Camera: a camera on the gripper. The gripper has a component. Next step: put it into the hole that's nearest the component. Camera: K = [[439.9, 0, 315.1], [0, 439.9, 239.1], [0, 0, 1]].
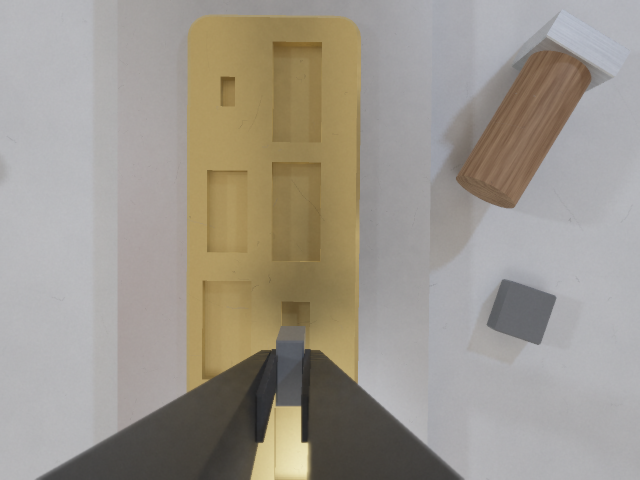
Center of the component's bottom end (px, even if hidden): (293, 354)
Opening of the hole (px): (295, 330)
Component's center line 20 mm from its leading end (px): (290, 371)
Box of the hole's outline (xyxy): [280, 301, 309, 359]
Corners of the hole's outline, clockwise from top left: (281, 301), (309, 301), (309, 359), (280, 359)
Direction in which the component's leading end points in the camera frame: [-0.01, -0.02, 1.00]
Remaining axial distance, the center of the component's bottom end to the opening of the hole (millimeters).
Hard to tell from nearly end-on: probably 14 to 33 mm. A look from the side would settle it.
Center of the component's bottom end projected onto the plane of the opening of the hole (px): (295, 341)
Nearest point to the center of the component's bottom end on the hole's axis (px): (293, 342)
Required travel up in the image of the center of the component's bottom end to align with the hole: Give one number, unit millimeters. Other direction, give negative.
4.3
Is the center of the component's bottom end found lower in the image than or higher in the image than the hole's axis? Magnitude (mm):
Lower, 4.3 mm
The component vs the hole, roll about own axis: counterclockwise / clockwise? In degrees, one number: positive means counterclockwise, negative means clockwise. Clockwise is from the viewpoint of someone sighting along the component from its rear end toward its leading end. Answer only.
0
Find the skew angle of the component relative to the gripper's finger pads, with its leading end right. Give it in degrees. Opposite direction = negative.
0
